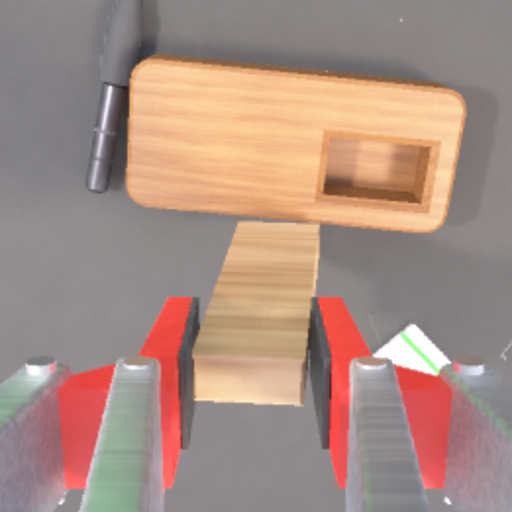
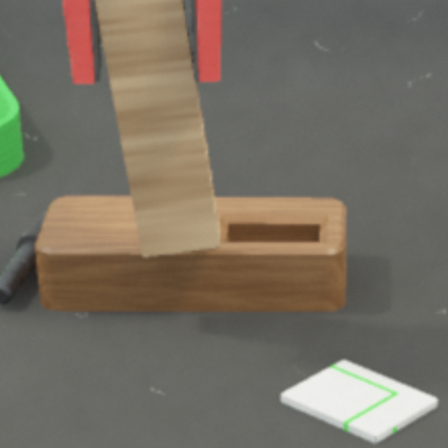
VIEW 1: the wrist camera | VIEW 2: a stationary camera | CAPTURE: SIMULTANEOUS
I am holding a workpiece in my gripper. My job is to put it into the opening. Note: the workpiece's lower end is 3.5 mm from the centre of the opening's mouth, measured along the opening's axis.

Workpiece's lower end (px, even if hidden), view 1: (278, 239)
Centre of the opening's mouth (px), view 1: (377, 172)
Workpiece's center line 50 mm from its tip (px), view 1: (260, 321)
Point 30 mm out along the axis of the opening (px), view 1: (394, 199)
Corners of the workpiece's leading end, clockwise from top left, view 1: (241, 223), (316, 225), (315, 255), (242, 253)
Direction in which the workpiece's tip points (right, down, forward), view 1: [0.10, -0.45, 0.89]
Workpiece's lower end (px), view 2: (181, 245)
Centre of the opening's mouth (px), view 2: (272, 228)
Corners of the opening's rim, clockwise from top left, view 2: (227, 216), (320, 217), (319, 239), (224, 239)
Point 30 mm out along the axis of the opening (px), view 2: (269, 127)
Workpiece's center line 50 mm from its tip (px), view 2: (152, 74)
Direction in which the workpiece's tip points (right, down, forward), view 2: [0.06, 0.81, 0.59]
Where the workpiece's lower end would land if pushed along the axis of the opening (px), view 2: (182, 257)
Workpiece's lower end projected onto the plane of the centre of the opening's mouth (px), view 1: (278, 235)
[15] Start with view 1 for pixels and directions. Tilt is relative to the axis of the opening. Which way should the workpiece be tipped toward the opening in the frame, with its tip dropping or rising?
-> dropping
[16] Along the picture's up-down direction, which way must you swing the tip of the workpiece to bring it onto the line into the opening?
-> Downward
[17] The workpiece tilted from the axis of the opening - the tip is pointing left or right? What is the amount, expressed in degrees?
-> Right, 5°
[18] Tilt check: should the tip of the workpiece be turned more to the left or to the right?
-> left
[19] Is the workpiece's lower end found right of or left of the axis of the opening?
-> Left
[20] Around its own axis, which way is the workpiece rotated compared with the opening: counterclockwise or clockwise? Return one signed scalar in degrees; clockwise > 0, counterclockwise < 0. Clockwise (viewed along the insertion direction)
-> -6
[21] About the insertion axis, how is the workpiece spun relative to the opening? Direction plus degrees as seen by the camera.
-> CCW 6°
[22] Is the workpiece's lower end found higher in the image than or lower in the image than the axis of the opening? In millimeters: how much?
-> Lower, 17 mm
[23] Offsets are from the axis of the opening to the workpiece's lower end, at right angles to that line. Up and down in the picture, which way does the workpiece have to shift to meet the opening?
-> Up
